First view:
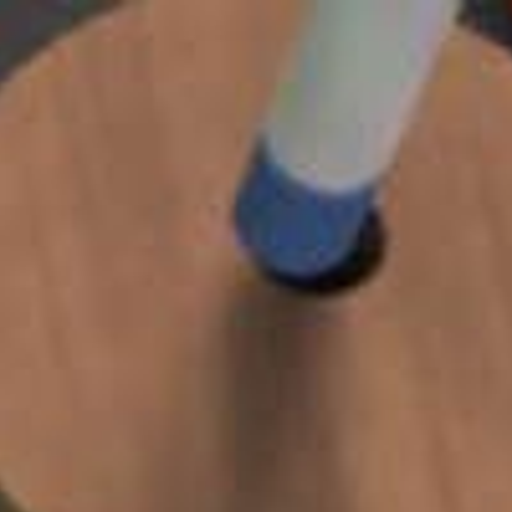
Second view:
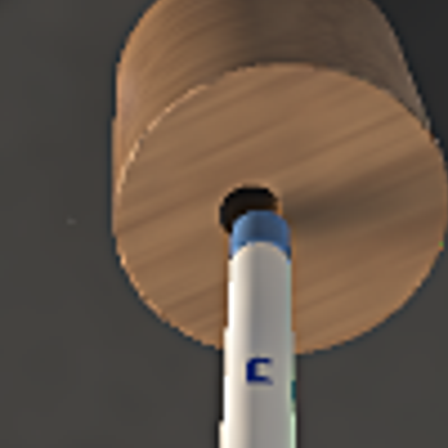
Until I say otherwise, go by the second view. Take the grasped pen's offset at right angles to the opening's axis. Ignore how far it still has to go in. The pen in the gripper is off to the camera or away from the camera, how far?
Away from the camera, 2.0 mm.
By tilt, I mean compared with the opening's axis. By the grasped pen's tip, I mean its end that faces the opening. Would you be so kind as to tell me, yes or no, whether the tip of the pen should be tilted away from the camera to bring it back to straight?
No
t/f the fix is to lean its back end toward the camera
false
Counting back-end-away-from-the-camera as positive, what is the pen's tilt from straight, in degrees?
-4 degrees
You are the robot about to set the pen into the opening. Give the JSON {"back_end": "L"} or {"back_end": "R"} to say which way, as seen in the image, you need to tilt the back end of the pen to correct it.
{"back_end": "R"}
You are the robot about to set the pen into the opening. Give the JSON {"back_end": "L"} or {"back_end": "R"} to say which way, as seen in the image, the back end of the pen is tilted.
{"back_end": "L"}
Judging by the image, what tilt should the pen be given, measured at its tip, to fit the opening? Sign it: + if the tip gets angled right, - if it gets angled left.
-5°
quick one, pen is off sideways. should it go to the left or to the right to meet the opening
to the left
